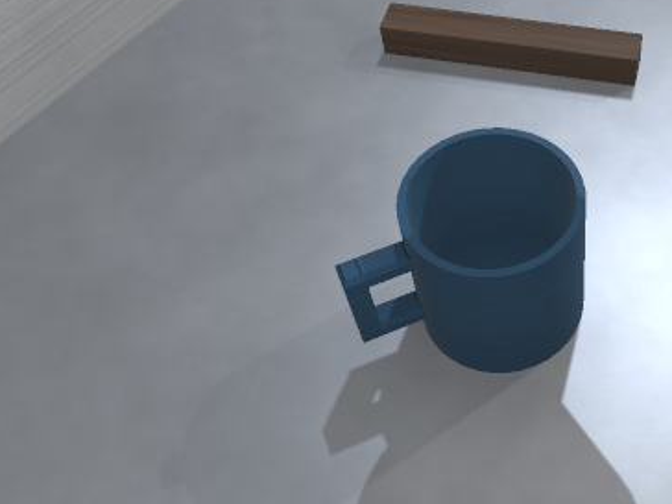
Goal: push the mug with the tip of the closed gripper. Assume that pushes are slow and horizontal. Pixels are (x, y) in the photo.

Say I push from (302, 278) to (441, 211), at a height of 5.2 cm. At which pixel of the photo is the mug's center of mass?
(485, 265)

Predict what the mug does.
It slides, and turns clockwise by about 20° (seen from above).
